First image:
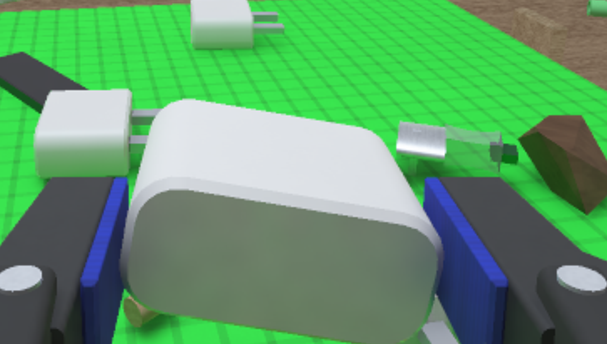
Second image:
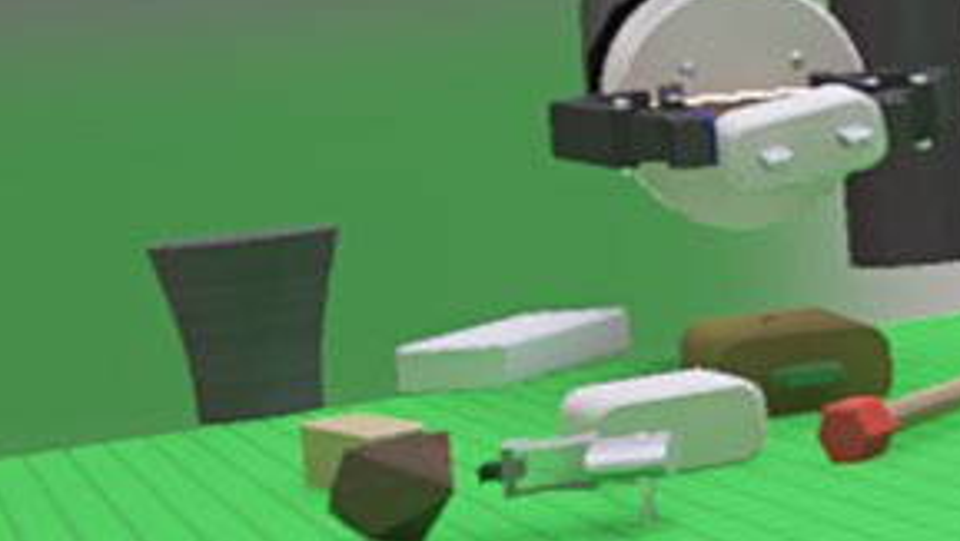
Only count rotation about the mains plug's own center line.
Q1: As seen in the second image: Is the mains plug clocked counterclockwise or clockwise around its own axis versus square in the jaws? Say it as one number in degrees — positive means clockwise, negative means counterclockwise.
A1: -10

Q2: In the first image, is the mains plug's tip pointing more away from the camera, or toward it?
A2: away
